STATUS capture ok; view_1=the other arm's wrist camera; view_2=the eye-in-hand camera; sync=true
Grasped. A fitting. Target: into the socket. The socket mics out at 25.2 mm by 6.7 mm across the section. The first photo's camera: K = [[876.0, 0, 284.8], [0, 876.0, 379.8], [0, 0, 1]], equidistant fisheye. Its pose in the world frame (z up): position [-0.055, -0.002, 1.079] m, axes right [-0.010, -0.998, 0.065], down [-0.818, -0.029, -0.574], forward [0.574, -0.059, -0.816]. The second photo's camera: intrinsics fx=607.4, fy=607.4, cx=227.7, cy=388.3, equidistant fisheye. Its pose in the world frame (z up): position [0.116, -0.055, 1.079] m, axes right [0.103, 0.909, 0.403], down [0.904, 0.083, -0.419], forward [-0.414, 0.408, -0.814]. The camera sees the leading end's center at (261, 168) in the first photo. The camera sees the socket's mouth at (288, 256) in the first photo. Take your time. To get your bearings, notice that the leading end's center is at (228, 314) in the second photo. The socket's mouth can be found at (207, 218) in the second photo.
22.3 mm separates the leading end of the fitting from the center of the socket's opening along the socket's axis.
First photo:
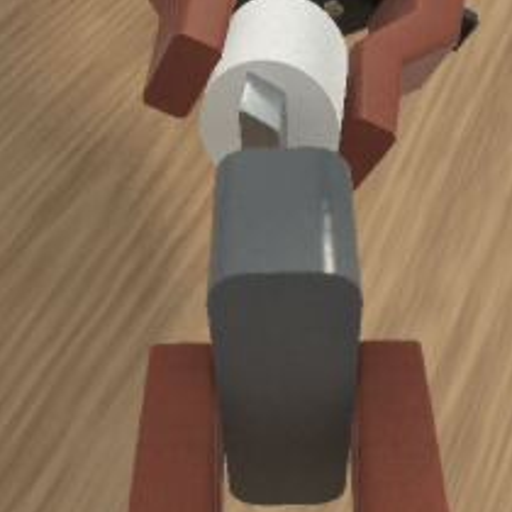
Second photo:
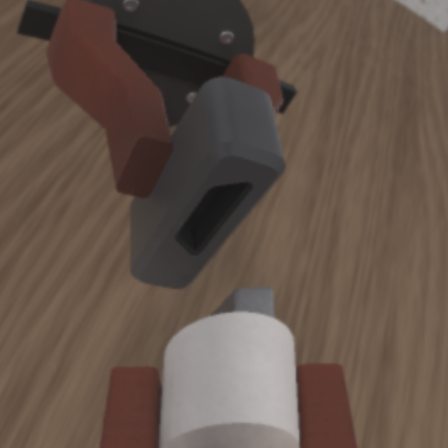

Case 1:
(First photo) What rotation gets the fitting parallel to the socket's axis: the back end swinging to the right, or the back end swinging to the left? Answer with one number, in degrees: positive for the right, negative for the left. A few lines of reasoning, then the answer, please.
Leading end at (261, 168)
30 mm back along its center line: (283, 63)
If it were straight, that would be at (263, 66)
The difference has a component of 20.3 px to the right
At about 5.42 px/mm, that's 20.3 / 5.42 = 3.7 mm
Its back end leans asin(3.7 / 30) = 7° that way, so its leading end points to the left
Final answer: -7
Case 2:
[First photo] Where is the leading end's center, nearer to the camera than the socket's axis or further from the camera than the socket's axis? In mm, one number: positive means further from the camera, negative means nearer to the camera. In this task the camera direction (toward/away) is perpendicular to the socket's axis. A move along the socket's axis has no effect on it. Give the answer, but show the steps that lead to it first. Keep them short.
The first photo: leading end at (261, 168), socket at (288, 256)
The second photo: leading end at (228, 314), socket at (207, 218)
Let g be the gap along the axis, d the offset away from the first photo's camera, and s the offset to the right in the first photo
s ≈ -3.9 mm
In the first photo it looks 14.2 mm out along the axis: 0.72 g - 0.7 d - 0.02 s = 14.2
In the second photo it looks 19.8 mm out along the axis: 0.77 g + 0.56 d - 0.31 s = 19.8
Solving: g = 22.2 mm, d = 2.7 mm
Final answer: +2.7
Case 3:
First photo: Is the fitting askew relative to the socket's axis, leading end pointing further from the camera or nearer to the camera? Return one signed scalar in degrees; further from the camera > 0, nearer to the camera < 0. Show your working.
Leading end at (261, 168)
30 mm back along its center line: (283, 63)
If it were straight, that would be at (263, 66)
The difference has a component of 3.5 px nearer to the camera
At about 4.44 px/mm, that's 3.5 / 4.44 = 0.8 mm
Its back end leans asin(0.8 / 30) = 2° that way, so its leading end points further from the camera
Final answer: +2
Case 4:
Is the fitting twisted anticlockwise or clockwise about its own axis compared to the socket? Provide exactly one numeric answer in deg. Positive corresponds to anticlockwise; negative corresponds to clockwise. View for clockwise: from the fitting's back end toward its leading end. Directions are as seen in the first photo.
-1
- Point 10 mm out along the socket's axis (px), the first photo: (287, 208)
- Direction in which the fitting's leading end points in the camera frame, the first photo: [-0.11, 0.82, -0.57]
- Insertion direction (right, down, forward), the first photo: [0.01, 0.81, -0.59]
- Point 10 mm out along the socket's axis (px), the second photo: (211, 254)
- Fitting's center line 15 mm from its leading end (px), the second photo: (227, 378)
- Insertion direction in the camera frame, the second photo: [-0.09, -0.91, 0.40]
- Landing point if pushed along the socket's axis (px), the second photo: (218, 229)
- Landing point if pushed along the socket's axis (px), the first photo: (260, 269)
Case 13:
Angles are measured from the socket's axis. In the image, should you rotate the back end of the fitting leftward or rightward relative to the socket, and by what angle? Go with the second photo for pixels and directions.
Rightward, 5°
